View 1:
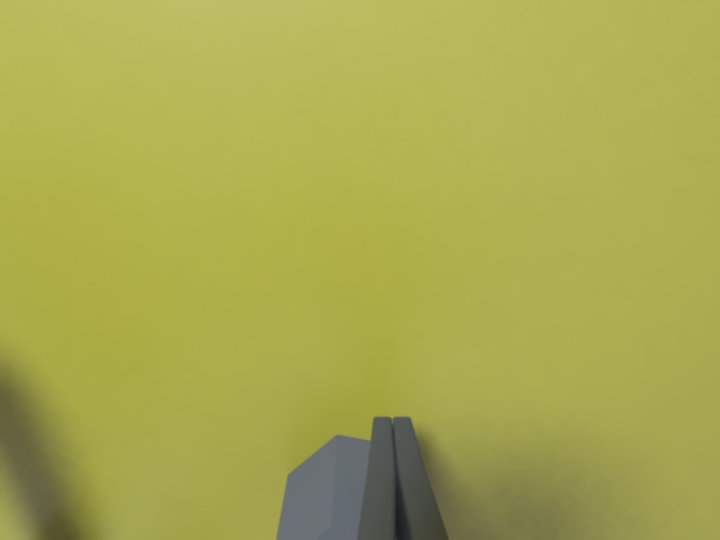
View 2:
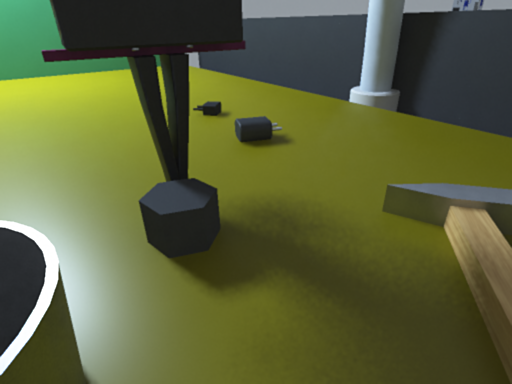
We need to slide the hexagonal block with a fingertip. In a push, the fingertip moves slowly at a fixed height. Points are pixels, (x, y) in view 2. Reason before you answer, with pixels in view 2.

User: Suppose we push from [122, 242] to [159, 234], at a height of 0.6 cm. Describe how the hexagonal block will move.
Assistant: Center of mass: [182, 215]
The line of the push goes through the center of mass.
That leaves almost no lever to turn it.
Answer: It slides along with almost no turn.
